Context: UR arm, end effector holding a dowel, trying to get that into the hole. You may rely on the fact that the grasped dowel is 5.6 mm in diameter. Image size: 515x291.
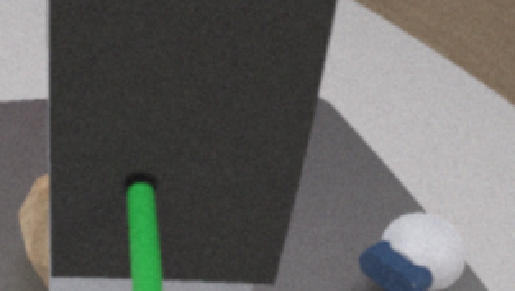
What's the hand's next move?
It's lined up and straight, so slide it straight in.

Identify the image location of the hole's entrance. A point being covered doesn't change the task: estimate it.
(140,188)

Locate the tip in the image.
(140,194)

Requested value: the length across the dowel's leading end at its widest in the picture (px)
26 px

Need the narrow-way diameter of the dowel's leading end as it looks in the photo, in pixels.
22 px

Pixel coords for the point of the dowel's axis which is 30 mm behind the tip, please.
(147,286)

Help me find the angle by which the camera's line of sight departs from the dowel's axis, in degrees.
33.5°

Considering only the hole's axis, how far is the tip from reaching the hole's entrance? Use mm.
2.4 mm

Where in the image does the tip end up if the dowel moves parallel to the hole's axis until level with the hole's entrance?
(140,188)

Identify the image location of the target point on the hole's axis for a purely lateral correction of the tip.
(140,194)
